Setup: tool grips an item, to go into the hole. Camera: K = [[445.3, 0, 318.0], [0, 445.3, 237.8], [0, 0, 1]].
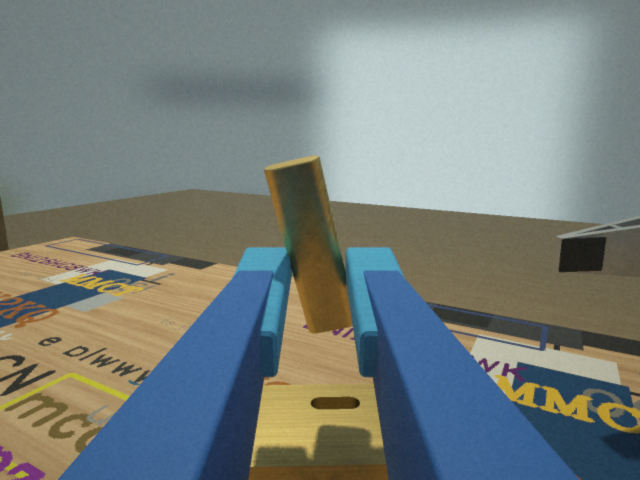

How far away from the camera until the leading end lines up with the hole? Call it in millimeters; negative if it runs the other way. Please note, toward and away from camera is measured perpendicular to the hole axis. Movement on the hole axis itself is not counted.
0.3

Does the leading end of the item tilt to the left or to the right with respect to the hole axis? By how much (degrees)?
12° right

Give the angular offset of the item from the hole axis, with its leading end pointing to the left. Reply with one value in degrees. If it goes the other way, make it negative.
-12

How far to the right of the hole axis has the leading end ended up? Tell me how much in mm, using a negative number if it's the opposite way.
-0.9

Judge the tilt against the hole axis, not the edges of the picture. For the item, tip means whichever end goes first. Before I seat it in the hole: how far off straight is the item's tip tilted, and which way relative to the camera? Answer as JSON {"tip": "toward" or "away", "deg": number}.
{"tip": "away", "deg": 11}

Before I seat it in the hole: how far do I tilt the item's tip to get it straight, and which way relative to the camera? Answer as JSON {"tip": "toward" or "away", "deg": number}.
{"tip": "toward", "deg": 11}

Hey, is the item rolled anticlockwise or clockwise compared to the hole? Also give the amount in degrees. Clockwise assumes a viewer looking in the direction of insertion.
3° clockwise

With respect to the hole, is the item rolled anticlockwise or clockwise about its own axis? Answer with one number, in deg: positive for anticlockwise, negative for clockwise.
-3
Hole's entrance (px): (335, 402)
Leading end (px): (332, 325)
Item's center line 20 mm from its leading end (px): (311, 243)
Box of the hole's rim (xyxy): [310, 396, 360, 409]
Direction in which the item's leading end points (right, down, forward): [0.22, 0.89, 0.39]
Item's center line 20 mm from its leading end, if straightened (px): (333, 235)
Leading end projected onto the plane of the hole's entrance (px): (331, 403)
